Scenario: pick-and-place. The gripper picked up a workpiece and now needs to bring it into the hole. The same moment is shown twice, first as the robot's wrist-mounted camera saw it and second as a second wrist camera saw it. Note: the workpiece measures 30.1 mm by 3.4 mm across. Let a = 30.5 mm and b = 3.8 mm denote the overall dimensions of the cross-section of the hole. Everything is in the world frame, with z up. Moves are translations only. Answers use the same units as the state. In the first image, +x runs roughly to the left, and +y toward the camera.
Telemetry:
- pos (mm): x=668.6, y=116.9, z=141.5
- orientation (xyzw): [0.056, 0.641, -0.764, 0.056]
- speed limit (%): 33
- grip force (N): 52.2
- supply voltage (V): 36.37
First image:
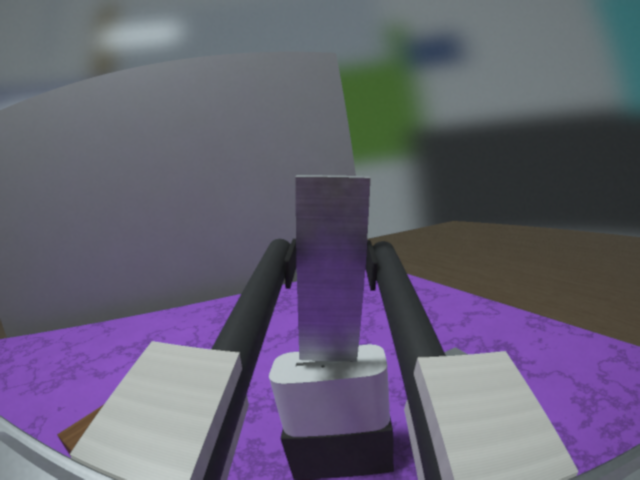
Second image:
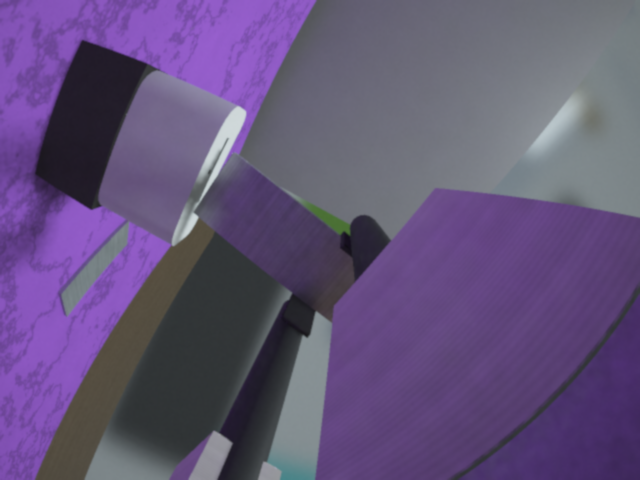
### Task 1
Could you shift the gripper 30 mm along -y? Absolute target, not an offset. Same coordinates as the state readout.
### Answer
x=668.6, y=86.9, z=141.5

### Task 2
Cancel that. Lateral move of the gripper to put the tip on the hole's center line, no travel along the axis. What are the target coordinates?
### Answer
x=671.9, y=113.2, z=141.5
